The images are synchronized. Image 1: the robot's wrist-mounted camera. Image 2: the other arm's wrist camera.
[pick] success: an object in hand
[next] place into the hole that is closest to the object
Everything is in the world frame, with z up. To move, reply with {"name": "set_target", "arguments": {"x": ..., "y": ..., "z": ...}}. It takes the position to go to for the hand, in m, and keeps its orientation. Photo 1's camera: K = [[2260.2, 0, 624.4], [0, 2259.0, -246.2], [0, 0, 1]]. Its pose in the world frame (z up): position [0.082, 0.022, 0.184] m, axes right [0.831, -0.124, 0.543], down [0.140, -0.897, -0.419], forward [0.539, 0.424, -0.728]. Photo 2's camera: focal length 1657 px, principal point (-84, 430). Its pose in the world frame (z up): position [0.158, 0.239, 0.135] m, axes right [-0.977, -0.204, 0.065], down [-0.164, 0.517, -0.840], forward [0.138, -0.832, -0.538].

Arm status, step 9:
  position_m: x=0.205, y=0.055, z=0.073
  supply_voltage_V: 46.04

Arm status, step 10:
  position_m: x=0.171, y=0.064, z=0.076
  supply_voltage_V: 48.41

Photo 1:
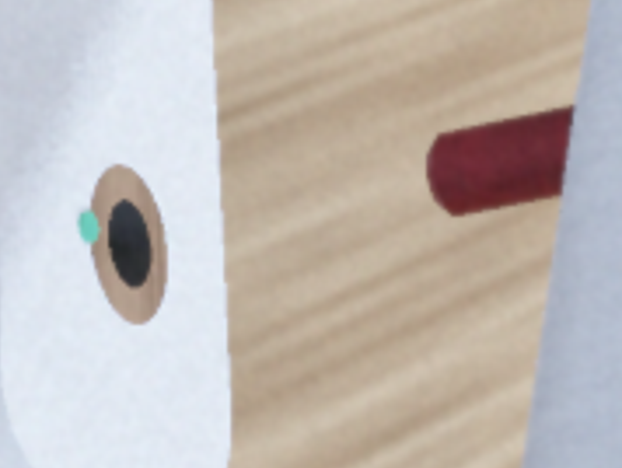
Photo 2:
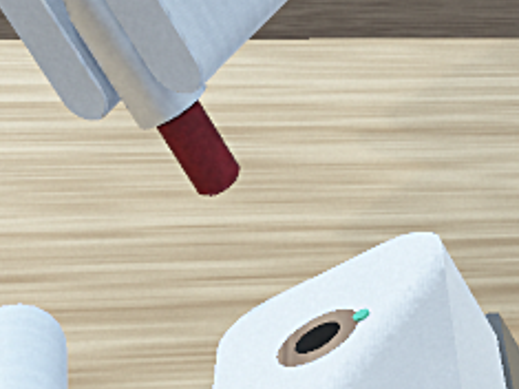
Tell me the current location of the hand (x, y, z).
x=0.171, y=0.064, z=0.076
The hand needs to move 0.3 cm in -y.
{"name": "set_target", "arguments": {"x": 0.171, "y": 0.061, "z": 0.076}}
